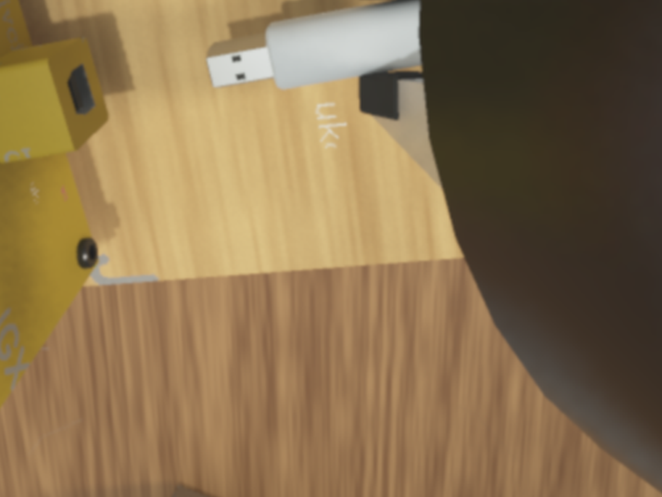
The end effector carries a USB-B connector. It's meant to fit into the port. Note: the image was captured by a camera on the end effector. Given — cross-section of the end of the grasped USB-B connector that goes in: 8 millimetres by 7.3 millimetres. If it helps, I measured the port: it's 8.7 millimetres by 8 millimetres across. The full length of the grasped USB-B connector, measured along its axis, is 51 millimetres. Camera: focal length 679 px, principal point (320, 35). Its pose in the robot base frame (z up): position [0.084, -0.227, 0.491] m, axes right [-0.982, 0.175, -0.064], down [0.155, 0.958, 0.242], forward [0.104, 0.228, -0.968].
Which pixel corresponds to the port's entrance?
(80, 91)

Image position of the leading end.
(213, 67)

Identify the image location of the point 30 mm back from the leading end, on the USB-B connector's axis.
(368, 39)

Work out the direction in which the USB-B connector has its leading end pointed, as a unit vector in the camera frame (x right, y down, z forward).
[-0.98, 0.18, 0.11]

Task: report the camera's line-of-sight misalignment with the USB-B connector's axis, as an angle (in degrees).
74 deg

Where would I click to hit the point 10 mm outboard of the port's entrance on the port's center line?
(132, 82)

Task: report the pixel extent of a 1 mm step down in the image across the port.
5.4

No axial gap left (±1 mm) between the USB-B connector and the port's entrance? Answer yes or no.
no

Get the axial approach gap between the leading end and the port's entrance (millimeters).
23.4 mm

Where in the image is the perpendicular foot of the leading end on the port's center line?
(202, 69)

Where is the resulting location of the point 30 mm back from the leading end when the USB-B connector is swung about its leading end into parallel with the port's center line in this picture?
(368, 39)

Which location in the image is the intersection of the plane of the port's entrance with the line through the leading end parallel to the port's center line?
(97, 88)

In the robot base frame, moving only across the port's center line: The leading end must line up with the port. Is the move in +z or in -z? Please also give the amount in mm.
+z, 6.9 mm

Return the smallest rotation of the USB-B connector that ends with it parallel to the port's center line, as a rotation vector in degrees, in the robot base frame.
[0, 0, 0]

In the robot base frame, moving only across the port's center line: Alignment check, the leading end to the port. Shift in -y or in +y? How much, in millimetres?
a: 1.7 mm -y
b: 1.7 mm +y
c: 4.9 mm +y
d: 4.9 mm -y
a

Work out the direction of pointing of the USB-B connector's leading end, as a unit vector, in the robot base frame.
[1.00, 0.02, 0.00]

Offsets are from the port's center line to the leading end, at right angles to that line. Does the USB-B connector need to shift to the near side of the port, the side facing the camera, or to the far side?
near
